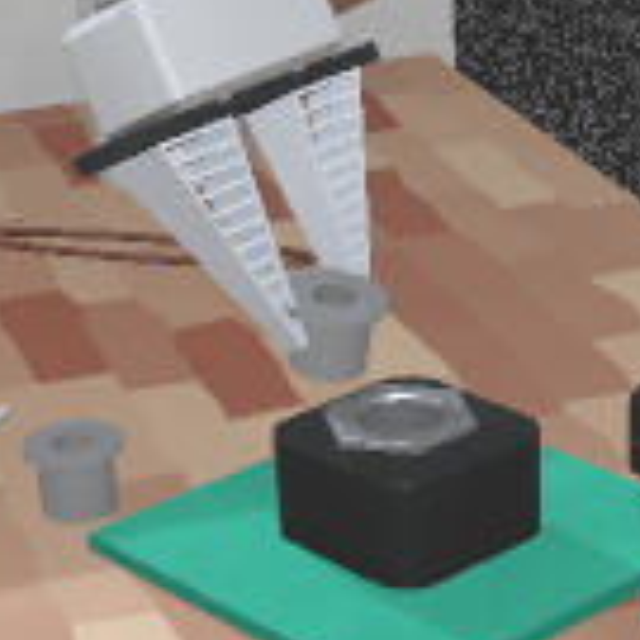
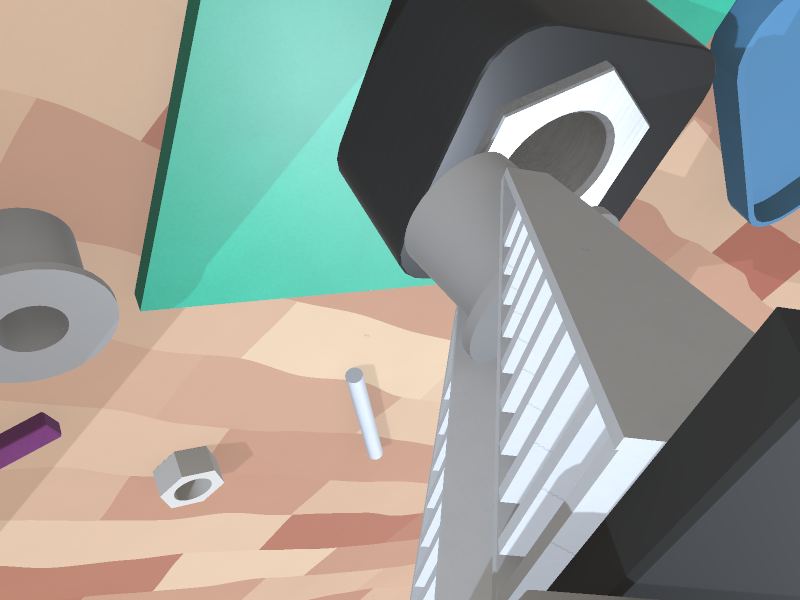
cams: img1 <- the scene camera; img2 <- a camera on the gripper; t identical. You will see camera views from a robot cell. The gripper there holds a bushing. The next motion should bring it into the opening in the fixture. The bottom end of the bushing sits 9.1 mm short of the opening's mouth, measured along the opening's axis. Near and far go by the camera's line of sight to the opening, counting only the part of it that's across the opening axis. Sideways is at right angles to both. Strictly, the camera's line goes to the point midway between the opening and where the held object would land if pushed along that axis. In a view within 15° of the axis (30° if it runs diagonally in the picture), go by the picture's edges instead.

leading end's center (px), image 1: (327, 361)
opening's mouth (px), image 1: (399, 413)
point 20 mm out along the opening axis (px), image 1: (396, 351)
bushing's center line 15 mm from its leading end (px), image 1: (331, 319)
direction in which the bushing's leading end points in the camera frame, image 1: [-0.10, 0.79, 0.60]
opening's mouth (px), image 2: (554, 170)
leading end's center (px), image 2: (458, 208)
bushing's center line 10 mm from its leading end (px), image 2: (494, 242)
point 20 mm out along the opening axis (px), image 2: (611, 233)
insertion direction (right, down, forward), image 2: [-0.44, -0.70, 0.56]
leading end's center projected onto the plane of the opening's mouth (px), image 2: (435, 177)
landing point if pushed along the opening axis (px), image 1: (328, 388)

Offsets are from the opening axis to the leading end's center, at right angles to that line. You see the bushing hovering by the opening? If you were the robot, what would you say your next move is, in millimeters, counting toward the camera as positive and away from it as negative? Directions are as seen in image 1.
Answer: +21.7 mm

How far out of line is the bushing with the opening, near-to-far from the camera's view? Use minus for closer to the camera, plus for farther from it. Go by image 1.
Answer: +21.7 mm

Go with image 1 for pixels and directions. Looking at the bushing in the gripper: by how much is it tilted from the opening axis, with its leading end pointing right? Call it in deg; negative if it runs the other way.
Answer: -8.4

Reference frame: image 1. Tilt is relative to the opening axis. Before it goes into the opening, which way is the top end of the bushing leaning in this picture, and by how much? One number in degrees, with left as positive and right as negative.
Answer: -8.4°

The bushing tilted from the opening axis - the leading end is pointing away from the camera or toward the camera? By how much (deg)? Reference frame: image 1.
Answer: 8.2 degrees away

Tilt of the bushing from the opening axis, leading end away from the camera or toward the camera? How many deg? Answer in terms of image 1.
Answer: 8.2 degrees away

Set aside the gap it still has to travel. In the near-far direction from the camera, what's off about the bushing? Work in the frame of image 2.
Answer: It's too near the camera.

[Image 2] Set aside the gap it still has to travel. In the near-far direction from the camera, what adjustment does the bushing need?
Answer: Move it farther from the camera.
